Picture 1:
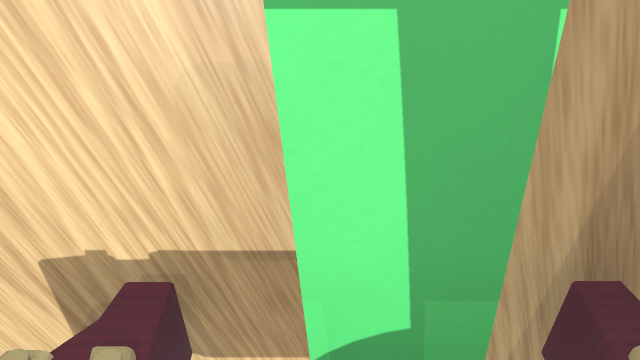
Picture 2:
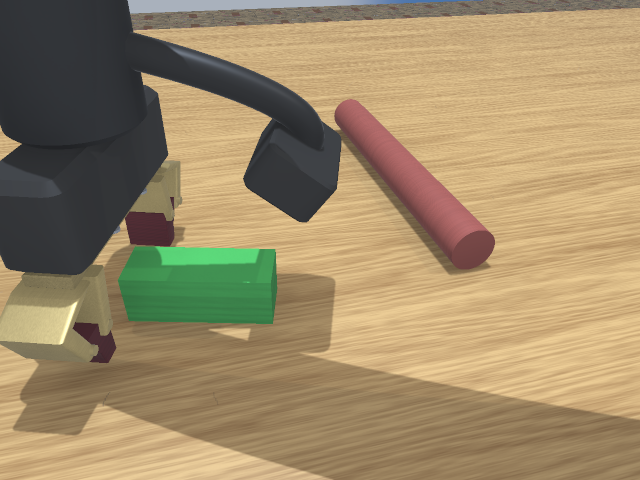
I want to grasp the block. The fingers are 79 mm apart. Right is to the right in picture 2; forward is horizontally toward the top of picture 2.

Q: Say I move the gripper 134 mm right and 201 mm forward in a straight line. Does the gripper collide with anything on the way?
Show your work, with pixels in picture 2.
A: Path of the gripper's tip: (124, 289) to (356, 135)
Height above the table: 7 mm to 7 mm
After 27 mm, a finger hits the block at (126, 311).
Answer: Yes
